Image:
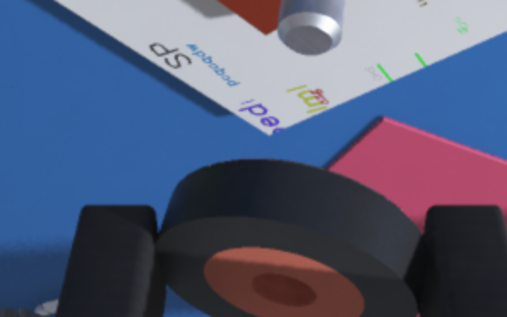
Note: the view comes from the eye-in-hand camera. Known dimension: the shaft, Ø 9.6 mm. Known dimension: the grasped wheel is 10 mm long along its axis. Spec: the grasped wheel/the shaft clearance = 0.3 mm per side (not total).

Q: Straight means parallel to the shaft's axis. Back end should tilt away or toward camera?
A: away
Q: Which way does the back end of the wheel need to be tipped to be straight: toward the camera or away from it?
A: The back end needs to be tipped away from the camera.
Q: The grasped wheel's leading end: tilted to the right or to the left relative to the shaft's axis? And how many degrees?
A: 8° right
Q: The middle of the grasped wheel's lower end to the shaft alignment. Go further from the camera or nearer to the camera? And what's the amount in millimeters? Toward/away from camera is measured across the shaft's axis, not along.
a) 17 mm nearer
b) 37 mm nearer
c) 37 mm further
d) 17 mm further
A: a
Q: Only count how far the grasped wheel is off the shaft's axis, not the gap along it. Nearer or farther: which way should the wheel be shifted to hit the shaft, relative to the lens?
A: Nearer
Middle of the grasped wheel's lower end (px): (298, 233)
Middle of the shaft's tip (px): (308, 41)
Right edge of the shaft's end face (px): (332, 43)
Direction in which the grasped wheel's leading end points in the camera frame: [0.23, -0.87, 0.43]
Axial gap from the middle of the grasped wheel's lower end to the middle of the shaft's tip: 23 mm
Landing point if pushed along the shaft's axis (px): (311, 108)
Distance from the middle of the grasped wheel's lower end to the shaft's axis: 18 mm
